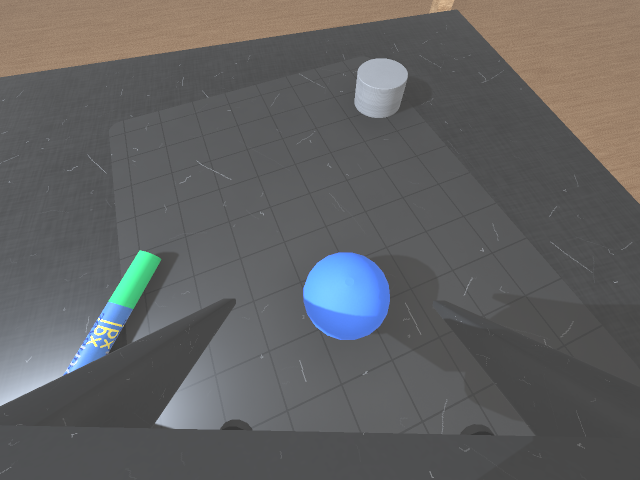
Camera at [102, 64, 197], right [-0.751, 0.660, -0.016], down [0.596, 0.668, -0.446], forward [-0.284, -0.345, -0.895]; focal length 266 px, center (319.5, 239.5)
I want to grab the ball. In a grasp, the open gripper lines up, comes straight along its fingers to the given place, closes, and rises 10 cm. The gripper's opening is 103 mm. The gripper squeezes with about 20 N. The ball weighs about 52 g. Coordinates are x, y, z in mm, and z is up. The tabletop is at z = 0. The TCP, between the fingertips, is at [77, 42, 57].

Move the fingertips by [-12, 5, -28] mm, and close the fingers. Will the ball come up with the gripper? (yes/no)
yes
